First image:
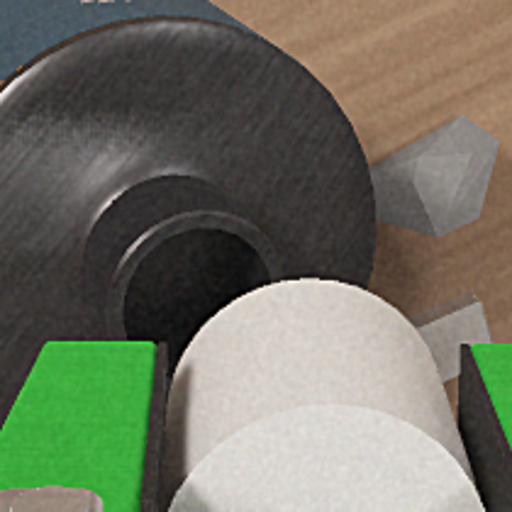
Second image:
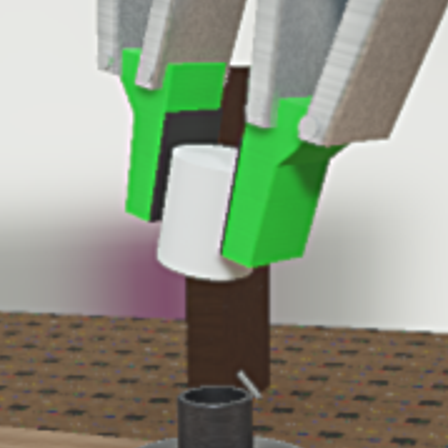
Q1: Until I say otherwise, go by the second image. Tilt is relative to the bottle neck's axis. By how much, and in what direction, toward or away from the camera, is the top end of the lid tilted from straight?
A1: 10° toward the camera
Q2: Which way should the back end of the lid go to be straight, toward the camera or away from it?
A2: Away from the camera, by 10°.
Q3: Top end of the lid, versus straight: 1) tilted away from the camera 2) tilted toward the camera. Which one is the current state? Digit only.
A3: 2
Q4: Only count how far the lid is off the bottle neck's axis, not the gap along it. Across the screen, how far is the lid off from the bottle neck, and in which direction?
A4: 2 mm to the left
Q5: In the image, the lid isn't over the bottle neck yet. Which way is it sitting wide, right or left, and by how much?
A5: Left, 2 mm
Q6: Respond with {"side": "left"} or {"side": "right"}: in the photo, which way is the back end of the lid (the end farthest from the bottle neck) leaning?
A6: {"side": "right"}
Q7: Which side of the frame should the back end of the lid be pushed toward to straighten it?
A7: Left
